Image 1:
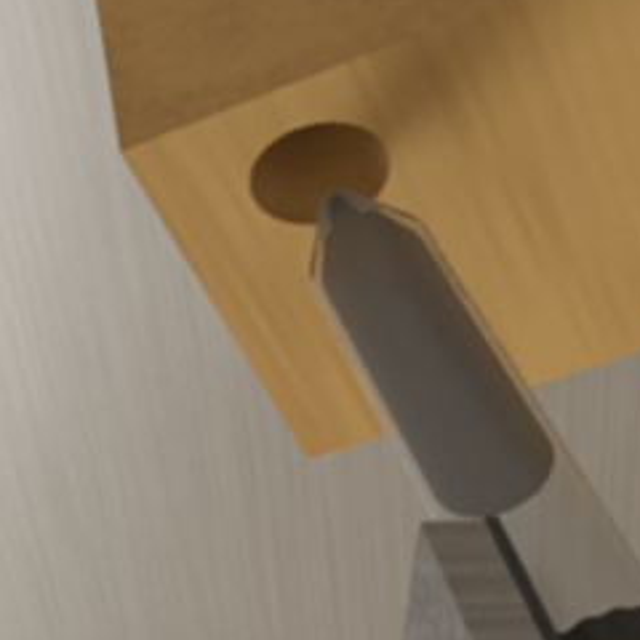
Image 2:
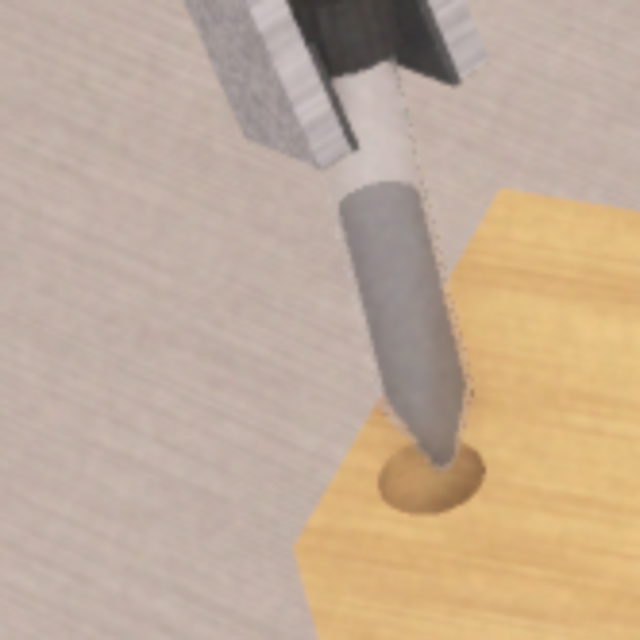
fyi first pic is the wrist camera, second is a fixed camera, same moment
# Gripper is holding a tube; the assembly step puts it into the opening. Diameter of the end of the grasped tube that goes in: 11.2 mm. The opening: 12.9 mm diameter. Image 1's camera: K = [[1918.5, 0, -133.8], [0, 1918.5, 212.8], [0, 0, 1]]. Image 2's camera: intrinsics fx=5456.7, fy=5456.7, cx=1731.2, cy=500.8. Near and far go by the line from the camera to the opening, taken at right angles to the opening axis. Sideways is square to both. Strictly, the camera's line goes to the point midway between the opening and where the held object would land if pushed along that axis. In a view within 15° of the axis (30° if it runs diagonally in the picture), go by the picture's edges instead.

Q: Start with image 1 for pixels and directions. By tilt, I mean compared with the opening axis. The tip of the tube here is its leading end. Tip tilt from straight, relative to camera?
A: 8° away from the camera.
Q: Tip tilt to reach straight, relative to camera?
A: 8° toward the camera.
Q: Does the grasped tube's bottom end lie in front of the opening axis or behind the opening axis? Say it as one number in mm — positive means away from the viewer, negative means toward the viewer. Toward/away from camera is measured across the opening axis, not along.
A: 2
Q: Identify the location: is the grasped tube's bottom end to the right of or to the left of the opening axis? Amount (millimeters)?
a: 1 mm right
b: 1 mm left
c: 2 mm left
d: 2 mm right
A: a
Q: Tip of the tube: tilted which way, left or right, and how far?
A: 9° to the left
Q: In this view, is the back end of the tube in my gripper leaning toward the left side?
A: No
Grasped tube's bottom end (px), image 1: (335, 200)
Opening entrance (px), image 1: (319, 174)
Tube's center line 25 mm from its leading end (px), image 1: (433, 368)
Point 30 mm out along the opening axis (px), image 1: (388, 428)
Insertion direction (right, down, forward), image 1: [-0.01, -0.69, 0.72]
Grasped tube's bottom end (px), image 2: (444, 465)
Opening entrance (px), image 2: (431, 476)
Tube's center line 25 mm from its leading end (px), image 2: (401, 292)
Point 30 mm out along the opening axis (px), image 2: (386, 299)
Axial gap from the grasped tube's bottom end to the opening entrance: 2 mm
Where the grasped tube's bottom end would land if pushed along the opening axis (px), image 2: (447, 476)
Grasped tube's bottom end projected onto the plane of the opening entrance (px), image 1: (331, 185)
